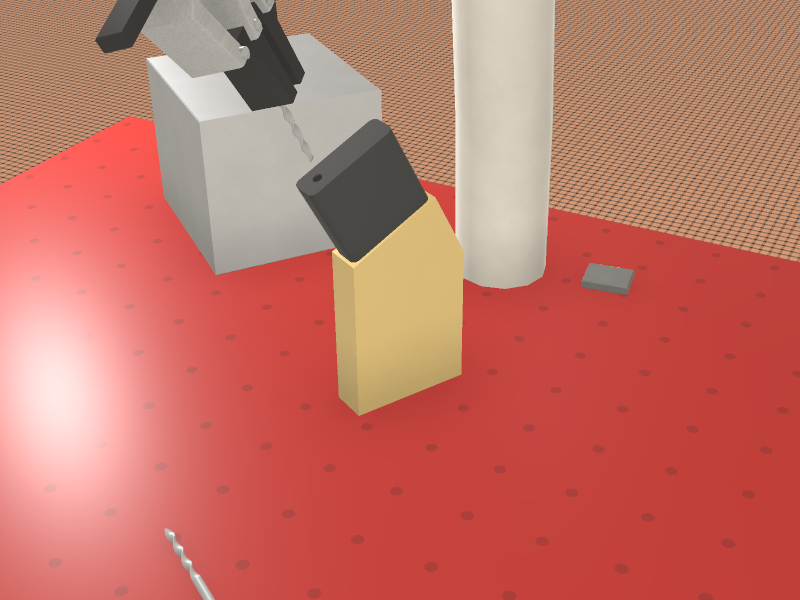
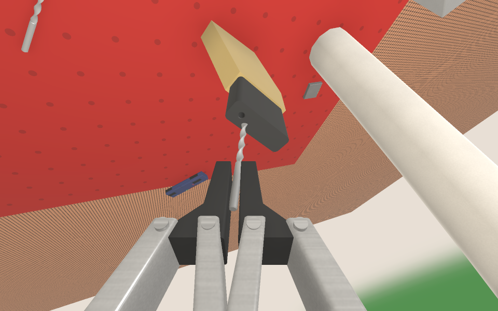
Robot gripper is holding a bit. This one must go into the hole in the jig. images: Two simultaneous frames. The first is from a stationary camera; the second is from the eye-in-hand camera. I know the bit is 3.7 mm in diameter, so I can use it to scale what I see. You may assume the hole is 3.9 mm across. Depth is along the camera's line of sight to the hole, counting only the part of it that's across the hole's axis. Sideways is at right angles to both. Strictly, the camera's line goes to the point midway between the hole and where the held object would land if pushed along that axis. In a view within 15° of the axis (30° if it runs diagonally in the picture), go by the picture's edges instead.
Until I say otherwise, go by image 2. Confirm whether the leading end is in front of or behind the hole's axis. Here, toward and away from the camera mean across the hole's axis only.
Behind
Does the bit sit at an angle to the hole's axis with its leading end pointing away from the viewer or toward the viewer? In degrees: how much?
6.0° toward
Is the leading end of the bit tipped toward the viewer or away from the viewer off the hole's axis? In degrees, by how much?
6.0° toward
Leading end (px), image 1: (311, 158)
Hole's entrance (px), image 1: (317, 178)
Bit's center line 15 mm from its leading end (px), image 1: (297, 133)
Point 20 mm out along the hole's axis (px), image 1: (295, 143)
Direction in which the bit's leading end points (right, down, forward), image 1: [0.31, 0.58, 0.76]
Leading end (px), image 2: (244, 124)
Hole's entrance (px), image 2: (241, 115)
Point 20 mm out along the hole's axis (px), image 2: (240, 132)
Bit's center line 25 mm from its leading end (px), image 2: (240, 153)
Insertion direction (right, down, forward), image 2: [0.00, -0.63, 0.77]
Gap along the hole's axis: 8.8 mm
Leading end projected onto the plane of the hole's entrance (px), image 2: (244, 116)
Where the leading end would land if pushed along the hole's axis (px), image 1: (320, 174)
